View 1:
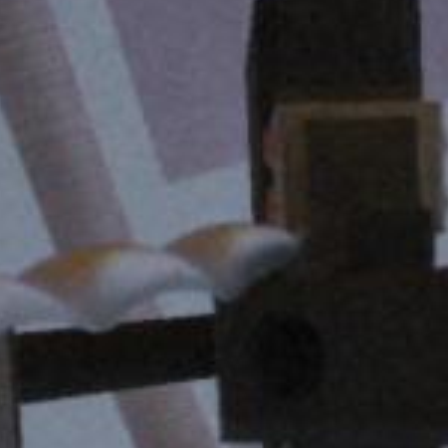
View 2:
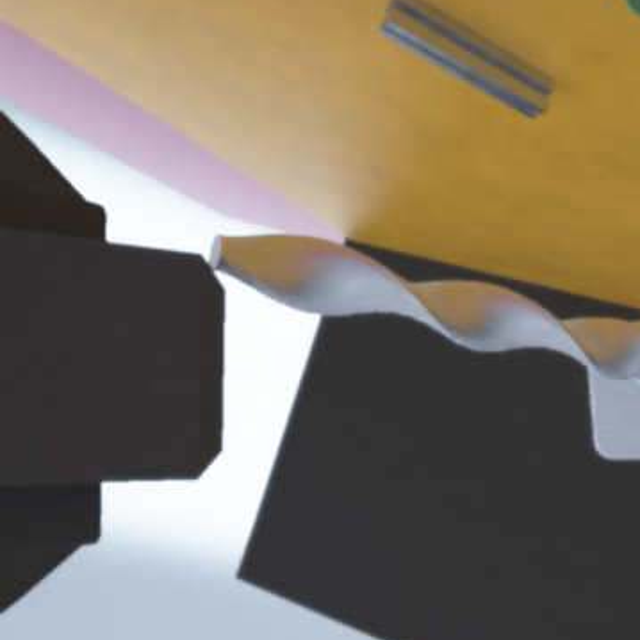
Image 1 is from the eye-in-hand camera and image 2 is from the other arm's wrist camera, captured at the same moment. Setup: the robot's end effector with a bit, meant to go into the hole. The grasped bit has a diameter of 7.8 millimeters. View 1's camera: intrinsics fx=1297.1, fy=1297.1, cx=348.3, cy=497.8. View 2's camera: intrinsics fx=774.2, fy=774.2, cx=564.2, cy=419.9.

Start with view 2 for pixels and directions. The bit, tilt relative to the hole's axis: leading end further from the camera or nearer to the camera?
Further

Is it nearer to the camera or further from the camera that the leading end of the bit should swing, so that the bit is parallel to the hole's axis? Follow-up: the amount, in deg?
3 degrees nearer

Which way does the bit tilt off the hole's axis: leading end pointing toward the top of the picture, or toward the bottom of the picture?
Up

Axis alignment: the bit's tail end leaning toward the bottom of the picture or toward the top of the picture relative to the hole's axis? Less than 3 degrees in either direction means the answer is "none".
Down
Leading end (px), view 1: (271, 252)
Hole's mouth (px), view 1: (282, 358)
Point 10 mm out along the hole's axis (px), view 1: (230, 363)
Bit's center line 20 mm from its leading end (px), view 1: (154, 276)
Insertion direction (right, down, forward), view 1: [0.49, -0.14, 0.86]
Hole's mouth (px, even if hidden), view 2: (206, 371)
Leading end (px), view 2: (214, 251)
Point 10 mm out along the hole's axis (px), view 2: (312, 376)
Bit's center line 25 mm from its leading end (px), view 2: (453, 310)
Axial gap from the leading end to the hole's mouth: 0 mm
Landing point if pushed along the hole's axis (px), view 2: (210, 251)
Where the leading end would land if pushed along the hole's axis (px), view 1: (273, 252)
